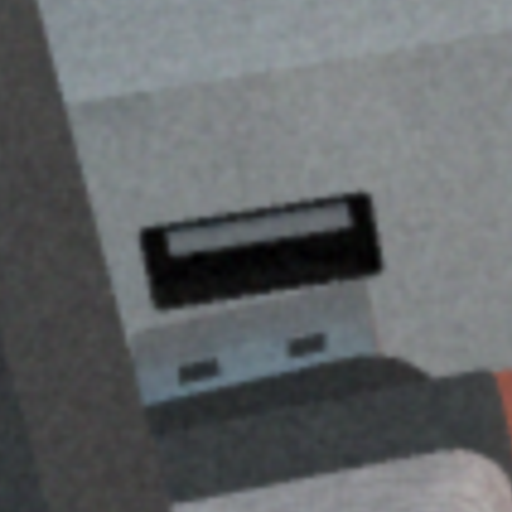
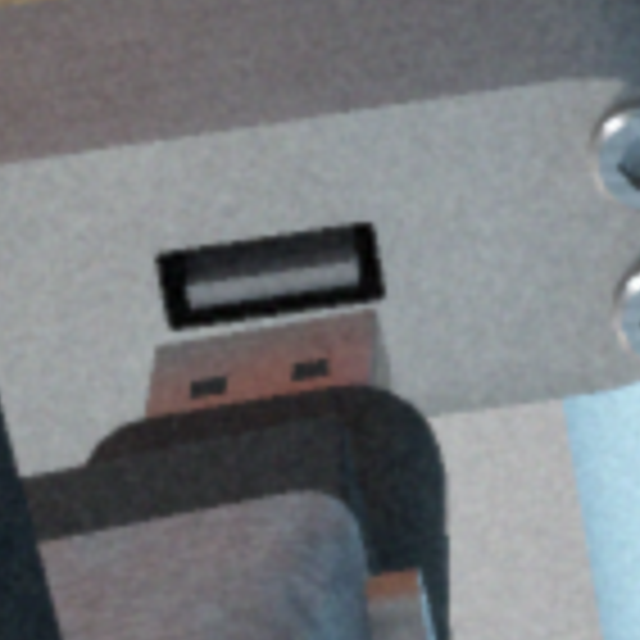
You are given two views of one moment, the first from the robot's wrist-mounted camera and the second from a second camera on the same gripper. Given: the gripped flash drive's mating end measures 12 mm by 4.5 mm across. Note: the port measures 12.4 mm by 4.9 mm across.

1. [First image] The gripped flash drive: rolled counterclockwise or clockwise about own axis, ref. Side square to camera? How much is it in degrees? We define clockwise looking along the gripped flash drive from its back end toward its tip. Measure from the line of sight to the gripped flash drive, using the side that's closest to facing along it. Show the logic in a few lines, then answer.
Across its tip, its midline runs from (140, 371) to (376, 315)
Square to the camera, that would run from (137, 354) to (378, 331)
So it's rolled about 9° counterclockwise
Answer: Counterclockwise, 9 degrees
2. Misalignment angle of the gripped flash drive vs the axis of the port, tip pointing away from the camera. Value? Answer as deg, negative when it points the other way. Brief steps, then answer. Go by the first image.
If it were straight, the gripped flash drive would be seen about 28° from end-on
It's seen about 28° from end-on
Its back end leans 28 - 28 = 0°
Answer: 0
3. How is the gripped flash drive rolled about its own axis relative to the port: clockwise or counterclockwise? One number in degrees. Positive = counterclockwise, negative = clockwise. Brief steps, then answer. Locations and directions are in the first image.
Across its tip, its midline runs from (140, 371) to (376, 315)
Matched to the port, that would run from (139, 365) to (377, 320)
So it's rolled about 3° counterclockwise
Answer: 3
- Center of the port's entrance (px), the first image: (261, 251)
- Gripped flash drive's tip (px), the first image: (258, 343)
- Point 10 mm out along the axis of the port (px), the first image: (260, 345)
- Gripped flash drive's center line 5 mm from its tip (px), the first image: (262, 393)
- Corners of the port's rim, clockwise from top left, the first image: (136, 228), (370, 190), (385, 274), (153, 312)
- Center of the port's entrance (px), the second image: (270, 276)
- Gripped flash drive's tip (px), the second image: (273, 362)
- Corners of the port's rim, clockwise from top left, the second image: (153, 253), (373, 220), (387, 300), (168, 332)
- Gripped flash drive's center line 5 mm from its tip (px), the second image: (269, 411)
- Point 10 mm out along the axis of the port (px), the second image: (271, 364)
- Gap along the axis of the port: 9.8 mm
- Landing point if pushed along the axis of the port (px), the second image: (272, 277)
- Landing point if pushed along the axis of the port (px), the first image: (259, 251)
